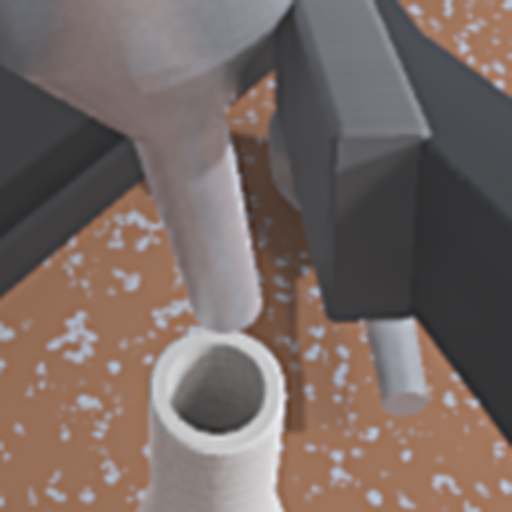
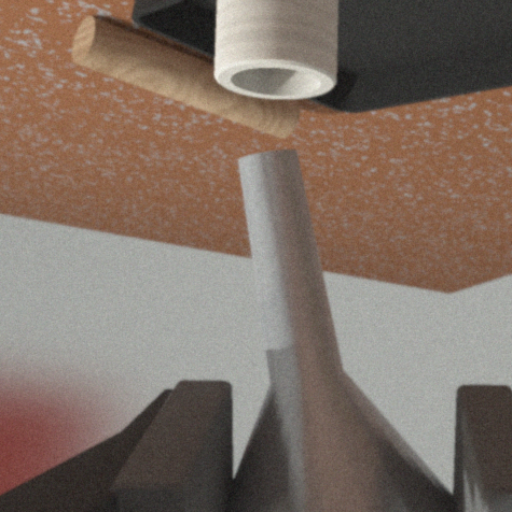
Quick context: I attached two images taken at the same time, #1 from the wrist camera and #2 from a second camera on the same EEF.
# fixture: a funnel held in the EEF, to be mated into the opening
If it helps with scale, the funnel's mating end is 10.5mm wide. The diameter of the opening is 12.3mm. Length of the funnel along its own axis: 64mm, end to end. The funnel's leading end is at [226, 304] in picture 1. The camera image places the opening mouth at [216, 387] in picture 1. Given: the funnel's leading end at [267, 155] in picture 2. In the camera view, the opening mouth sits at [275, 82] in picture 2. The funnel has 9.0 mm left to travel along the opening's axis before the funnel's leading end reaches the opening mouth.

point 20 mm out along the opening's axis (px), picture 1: [221, 291]
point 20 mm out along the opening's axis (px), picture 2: [271, 226]
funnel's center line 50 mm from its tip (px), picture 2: [329, 504]
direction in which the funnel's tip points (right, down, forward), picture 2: [-0.18, -0.98, 0.01]
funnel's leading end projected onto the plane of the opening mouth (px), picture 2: [269, 94]
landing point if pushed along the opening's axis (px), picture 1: [224, 346]

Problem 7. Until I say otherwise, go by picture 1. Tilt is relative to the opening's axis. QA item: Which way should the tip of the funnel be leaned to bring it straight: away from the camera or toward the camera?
The tip should be leaned 5° away from the camera.

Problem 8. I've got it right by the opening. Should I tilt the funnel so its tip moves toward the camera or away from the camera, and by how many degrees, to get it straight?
Tip away from the camera, 5°

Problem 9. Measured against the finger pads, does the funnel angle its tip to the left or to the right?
right

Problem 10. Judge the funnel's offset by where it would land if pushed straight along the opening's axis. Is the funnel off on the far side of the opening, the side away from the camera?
Yes

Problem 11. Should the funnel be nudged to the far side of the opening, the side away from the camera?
No

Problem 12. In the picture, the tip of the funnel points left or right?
right

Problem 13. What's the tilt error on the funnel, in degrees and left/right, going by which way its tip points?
12° right

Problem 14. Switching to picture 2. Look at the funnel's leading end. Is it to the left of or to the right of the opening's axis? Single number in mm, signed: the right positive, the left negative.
-0.8
